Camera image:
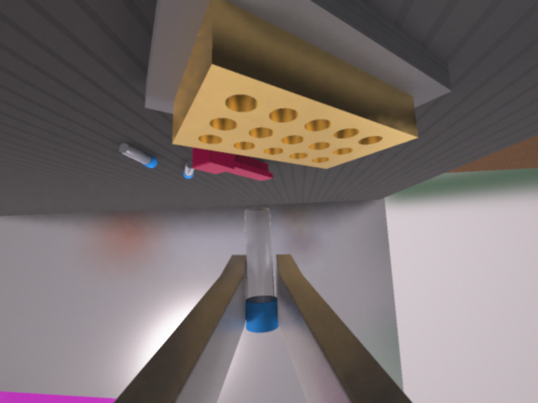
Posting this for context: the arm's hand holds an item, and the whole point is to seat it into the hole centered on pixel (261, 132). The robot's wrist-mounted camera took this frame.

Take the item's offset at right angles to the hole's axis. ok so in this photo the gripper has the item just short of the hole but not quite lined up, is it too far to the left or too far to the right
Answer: too far to the left

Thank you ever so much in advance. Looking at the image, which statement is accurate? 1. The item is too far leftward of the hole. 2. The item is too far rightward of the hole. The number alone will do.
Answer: 1

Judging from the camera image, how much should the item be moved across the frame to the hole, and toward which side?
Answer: 2 mm toward the right

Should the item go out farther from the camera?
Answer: Yes
